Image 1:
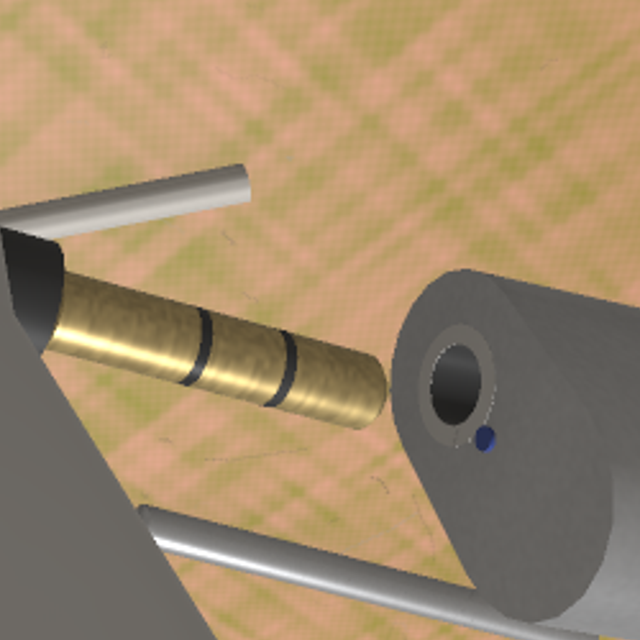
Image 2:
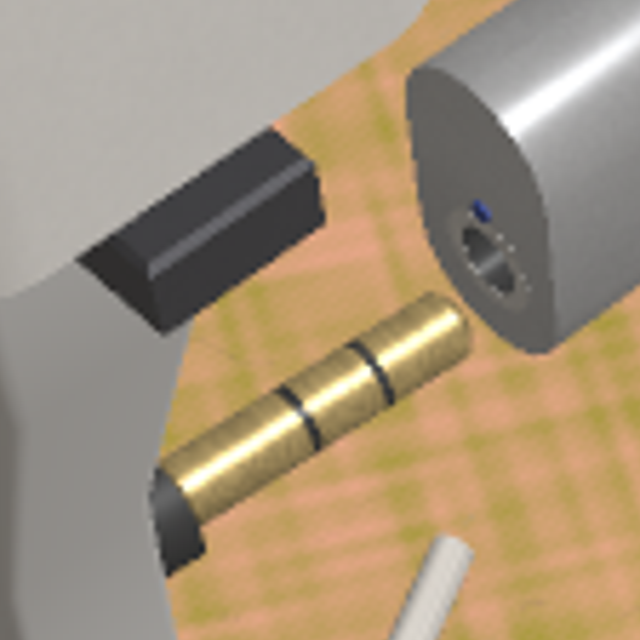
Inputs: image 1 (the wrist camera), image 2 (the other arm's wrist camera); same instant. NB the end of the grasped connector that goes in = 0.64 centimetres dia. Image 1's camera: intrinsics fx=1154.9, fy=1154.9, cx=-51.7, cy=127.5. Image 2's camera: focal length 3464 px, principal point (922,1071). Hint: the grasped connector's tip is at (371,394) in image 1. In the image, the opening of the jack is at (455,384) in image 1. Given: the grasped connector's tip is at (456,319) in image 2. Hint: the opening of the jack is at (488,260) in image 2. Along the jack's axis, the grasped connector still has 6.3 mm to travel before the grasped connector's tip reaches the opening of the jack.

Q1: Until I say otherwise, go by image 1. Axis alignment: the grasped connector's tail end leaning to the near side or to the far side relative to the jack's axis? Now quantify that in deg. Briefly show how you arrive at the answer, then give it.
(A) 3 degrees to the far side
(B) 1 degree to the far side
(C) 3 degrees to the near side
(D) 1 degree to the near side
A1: If it were straight, the grasped connector would be seen about 59° from end-on
It's seen about 56° from end-on
Its tail end leans 59 - 56 = 3° to the near side, so its leading end points to the far side
Answer: C
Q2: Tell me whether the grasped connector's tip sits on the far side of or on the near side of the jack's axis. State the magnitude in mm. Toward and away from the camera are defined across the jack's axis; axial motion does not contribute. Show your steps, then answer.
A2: Image 1: leading end at (371,394), jack at (455,384)
Image 2: leading end at (456,319), jack at (488,260)
Let g be the gap along the axis, d the offset away from image 1's camera, and s the offset downward in image 1
s ≈ 2.2 mm
In image 1 it looks 6.2 mm out along the axis: 0.82 g + 0.57 d - 0.01 s = 6.2
In image 2 it looks 2.4 mm across the axis (down is positive): 0.95 d + 0.31 s = 2.4
Solving: g = 6.3 mm, d = 1.8 mm
Answer: far side, 1.8 mm
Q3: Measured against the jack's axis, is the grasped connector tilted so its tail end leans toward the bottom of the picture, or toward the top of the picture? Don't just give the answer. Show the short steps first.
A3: Leading end at (371,394)
30 mm back along its center line: (38,305)
If it were straight, that would be at (29,324)
The difference has a component of 20.6 px toward the top of the picture
At about 12.84 px/mm, that's 20.6 / 12.84 = 1.6 mm
Its tail end leans asin(1.6 / 30) = 3° that way, so its leading end points toward the bottom of the picture
Answer: up
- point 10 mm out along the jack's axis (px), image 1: (346,361)
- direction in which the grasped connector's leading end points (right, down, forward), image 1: [0.94, 0.28, 0.20]
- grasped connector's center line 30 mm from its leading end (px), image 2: (167,502)
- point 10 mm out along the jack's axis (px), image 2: (401,323)
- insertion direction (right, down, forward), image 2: [0.70, -0.62, 0.35]
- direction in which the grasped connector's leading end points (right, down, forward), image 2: [0.75, -0.57, 0.33]
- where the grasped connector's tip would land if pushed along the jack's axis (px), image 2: (510,280)
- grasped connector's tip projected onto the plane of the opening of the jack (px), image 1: (438,407)
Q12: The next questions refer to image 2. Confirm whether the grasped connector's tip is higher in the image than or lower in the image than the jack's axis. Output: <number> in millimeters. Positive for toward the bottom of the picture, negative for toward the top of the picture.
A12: 2.4
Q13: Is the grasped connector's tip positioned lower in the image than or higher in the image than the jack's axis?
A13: lower
